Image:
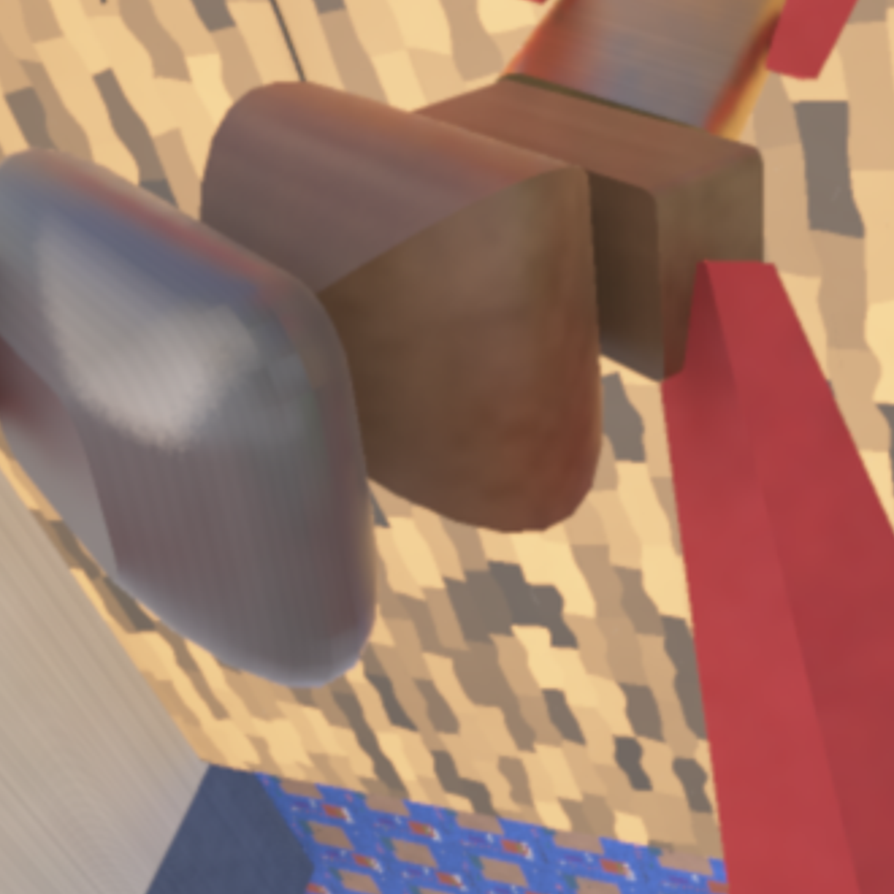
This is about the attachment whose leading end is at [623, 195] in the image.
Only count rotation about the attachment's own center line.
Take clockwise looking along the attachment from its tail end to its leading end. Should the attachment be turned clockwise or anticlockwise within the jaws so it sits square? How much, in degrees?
18 deg clockwise
